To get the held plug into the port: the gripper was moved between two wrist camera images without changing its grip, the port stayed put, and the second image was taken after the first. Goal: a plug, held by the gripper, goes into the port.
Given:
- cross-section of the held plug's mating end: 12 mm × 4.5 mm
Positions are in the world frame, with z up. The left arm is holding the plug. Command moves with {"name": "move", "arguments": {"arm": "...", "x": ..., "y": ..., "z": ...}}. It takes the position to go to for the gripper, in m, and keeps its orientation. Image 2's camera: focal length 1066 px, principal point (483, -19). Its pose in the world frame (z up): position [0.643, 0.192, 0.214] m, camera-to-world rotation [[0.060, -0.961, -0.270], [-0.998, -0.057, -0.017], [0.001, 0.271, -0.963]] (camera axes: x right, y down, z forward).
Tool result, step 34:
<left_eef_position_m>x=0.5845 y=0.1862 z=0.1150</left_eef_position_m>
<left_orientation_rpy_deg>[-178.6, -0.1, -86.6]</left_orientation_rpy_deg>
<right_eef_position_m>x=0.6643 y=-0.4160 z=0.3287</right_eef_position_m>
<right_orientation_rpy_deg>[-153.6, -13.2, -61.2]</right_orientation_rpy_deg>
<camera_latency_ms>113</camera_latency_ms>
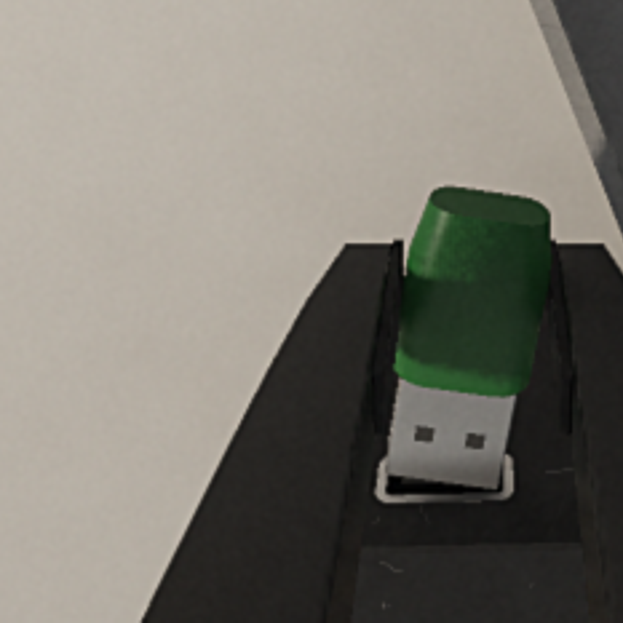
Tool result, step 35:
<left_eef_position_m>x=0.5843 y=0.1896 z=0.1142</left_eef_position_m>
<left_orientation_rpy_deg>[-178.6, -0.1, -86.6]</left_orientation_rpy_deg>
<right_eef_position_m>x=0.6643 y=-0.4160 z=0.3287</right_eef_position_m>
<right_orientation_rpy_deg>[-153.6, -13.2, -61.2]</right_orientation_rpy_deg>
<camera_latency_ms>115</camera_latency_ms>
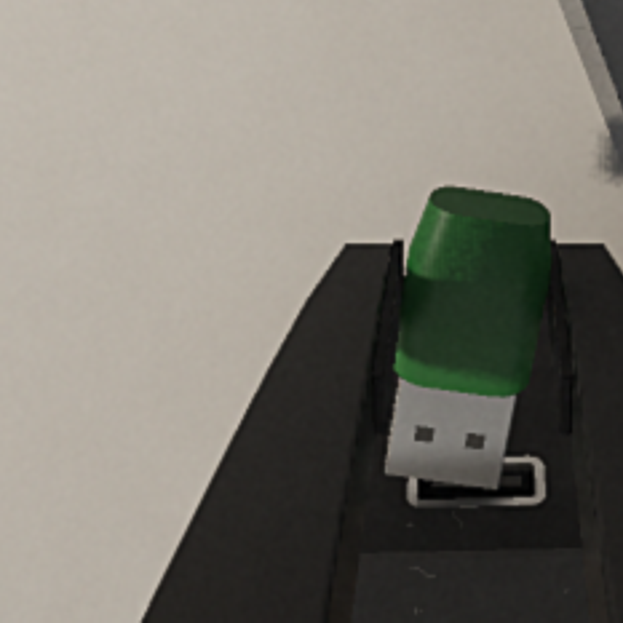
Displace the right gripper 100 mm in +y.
{"name": "move", "arguments": {"arm": "right", "x": 0.6643, "y": -0.3160, "z": 0.3287}}

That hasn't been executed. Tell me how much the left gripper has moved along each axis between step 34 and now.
x=-0.0002 y=0.0034 z=-0.0008
